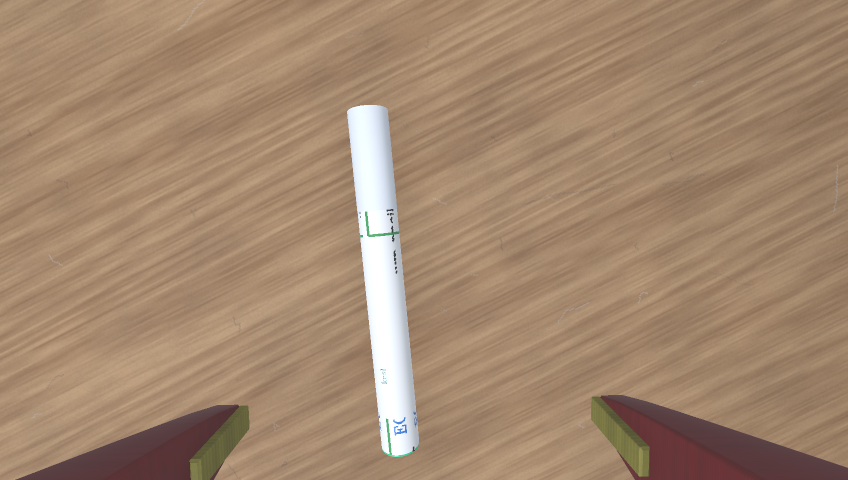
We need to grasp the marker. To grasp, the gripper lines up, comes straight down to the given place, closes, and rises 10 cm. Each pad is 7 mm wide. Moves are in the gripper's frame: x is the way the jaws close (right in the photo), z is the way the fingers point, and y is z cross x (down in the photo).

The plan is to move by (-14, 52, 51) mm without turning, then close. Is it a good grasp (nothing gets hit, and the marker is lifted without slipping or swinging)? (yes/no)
no

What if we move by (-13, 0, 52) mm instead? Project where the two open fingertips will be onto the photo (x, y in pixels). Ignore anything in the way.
(275, 347) and (499, 342)
